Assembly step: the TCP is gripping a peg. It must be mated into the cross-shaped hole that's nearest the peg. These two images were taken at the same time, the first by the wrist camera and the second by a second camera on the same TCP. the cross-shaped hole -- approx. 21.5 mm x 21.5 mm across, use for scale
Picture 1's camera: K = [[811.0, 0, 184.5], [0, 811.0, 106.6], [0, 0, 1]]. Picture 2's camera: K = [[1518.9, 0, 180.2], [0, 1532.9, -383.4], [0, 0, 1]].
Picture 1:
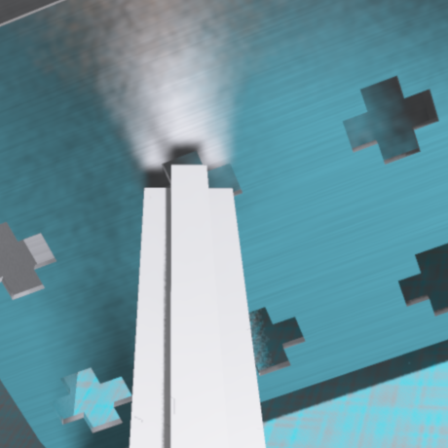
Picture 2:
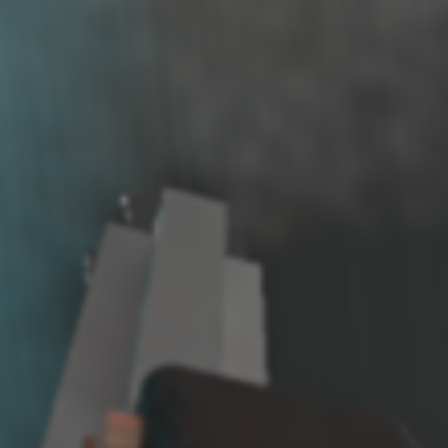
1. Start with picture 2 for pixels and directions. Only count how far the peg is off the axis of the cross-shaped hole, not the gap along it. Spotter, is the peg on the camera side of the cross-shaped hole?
Yes
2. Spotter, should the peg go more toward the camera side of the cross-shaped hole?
No
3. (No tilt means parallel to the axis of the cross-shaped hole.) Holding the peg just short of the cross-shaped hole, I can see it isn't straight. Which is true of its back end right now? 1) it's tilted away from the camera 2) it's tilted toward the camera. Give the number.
2
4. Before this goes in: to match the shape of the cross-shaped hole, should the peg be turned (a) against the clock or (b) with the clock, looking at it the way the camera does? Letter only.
a
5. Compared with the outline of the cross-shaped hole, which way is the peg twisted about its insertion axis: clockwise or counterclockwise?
It's twisted clockwise.
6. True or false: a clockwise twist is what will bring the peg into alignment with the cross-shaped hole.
False
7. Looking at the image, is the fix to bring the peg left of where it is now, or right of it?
The fix is to bring it left.
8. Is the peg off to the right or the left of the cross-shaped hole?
It's off to the right.
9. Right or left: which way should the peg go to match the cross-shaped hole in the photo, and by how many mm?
Left, 1.0 mm
